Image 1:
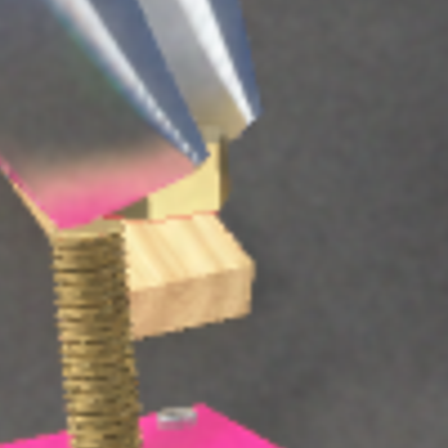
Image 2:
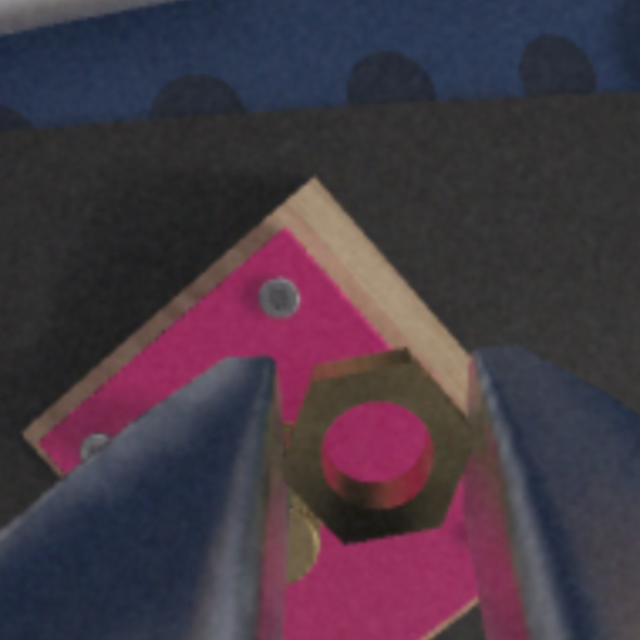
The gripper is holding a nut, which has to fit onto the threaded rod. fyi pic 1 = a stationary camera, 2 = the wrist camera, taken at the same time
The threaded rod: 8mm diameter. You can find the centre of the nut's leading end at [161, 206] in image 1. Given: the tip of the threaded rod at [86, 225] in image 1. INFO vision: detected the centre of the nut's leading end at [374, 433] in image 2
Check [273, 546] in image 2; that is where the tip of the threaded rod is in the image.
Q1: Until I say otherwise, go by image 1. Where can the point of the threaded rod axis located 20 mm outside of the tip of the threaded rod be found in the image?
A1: [69, 32]
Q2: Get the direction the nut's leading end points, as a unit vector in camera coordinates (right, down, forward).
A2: [0.12, 0.92, 0.38]
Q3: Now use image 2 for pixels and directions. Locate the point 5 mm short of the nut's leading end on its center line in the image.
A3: [376, 449]
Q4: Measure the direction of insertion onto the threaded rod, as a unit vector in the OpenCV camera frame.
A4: [0.04, -0.08, 1.00]
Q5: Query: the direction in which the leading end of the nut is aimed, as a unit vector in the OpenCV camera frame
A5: [0.04, -0.06, 1.00]
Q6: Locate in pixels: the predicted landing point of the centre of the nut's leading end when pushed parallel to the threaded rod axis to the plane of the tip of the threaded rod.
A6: [373, 420]
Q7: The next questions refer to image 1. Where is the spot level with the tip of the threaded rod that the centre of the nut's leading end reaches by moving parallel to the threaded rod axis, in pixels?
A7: [164, 244]
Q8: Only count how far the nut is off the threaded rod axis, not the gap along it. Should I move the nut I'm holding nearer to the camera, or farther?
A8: I should move it farther.
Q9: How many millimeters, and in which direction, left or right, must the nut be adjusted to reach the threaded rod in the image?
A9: 7.7 mm, left
